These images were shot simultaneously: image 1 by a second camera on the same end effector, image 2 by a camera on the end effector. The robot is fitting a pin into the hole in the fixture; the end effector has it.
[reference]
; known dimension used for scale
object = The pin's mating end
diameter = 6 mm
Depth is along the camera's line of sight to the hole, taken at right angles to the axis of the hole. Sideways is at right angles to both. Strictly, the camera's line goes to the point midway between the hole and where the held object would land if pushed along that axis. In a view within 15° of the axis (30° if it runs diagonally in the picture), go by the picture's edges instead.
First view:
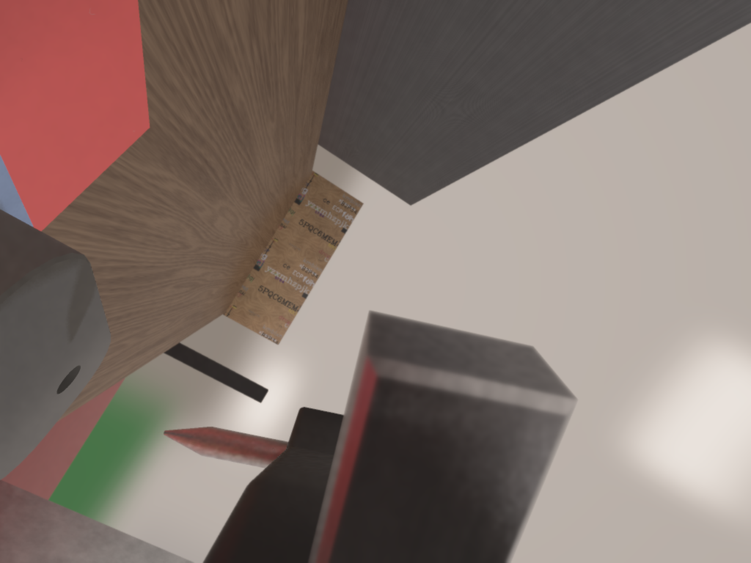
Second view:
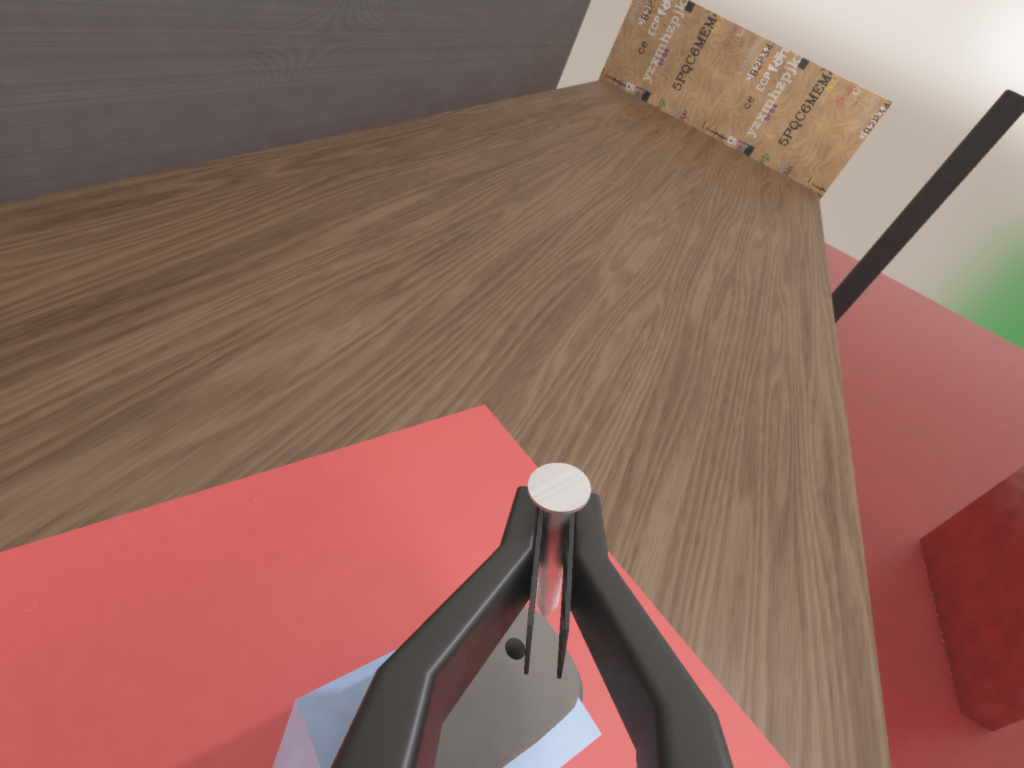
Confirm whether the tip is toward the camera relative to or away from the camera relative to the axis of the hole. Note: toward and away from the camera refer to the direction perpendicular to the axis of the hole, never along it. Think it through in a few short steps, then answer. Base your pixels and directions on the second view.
The second view: tip at [545, 618], hole at [515, 648]
The first view: tip at [164, 432], hole at [69, 379]
Let g be the gap along the axis, d the offset away from the second view's camera, and s the offset to the right in the second view
s ≈ 1.0 mm
In the second view it looks 11.1 mm out along the axis: 0.54 g + 0.84 d = 11.1
In the first view it looks 21.1 mm out along the axis: 0.97 g + 0.24 d + 0.05 s = 21.1
Solving: g = 21.9 mm, d = -0.9 mm
Answer: Toward

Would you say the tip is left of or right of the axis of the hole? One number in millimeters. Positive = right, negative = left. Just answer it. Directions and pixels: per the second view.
1.0

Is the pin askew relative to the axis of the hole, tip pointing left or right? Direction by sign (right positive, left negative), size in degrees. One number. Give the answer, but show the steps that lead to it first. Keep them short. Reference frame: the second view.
Tip at [545, 618]
50 mm back along its center line: [557, 500]
If it were straight, that would be at [634, 510]
The difference has a component of 64.4 px left
At about 4.73 px/mm, that's 64.4 / 4.73 = 13.6 mm
Its back end leans asin(13.6 / 50) = 16° that way, so its tip points right
Answer: 16

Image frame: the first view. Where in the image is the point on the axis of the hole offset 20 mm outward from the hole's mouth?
[159, 423]

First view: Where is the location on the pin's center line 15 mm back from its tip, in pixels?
[234, 446]

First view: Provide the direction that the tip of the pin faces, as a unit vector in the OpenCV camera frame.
[-0.97, -0.22, -0.06]

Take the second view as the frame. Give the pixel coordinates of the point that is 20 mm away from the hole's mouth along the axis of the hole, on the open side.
[541, 616]

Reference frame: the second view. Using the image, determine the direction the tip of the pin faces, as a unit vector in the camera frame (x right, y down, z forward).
[-0.02, 0.77, 0.64]

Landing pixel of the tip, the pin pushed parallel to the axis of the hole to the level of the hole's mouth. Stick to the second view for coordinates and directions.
[516, 653]

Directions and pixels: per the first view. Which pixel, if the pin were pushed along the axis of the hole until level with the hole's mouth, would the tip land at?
[64, 384]
